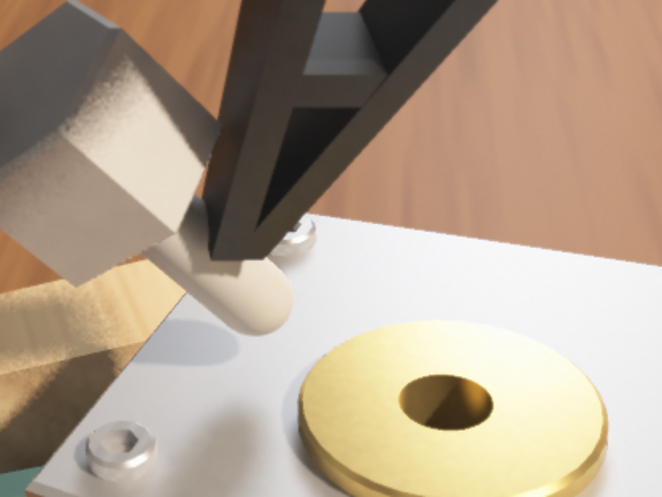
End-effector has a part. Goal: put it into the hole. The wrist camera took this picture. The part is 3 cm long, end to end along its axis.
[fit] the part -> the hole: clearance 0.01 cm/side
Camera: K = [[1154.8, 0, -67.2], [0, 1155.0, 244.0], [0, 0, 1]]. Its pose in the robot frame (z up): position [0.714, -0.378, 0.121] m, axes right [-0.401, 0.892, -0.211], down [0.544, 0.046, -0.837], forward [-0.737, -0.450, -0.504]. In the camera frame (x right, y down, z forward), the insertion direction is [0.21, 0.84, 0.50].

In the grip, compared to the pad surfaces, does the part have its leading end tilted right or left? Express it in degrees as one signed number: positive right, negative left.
46
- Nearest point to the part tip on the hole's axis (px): (445, 379)

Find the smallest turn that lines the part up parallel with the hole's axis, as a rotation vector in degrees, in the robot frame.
[-29, -19, 0]

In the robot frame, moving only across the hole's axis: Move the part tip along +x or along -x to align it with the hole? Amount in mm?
+x, 6 mm
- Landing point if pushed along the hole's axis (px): (277, 338)

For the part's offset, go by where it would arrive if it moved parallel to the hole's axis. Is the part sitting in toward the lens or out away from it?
out

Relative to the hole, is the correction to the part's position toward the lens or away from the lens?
Toward the lens

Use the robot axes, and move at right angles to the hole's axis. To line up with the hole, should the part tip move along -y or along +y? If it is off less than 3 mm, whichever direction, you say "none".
+y

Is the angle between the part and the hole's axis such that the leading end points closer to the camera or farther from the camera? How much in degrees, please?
Farther, 17°

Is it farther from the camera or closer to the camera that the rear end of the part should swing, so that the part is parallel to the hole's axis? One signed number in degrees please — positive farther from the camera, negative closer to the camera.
17

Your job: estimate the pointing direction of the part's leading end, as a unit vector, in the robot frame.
[-0.32, 0.47, -0.82]
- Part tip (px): (276, 317)
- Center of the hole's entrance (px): (445, 401)

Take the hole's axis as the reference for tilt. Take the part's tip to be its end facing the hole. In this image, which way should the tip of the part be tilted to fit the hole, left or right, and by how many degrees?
Left, 31 degrees
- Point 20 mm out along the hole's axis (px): (449, 155)
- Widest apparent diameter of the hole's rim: 95 px
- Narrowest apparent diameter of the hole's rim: 56 px
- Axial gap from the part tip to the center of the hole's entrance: 2 mm
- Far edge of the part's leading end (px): (274, 305)
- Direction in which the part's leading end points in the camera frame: [0.72, 0.54, 0.44]
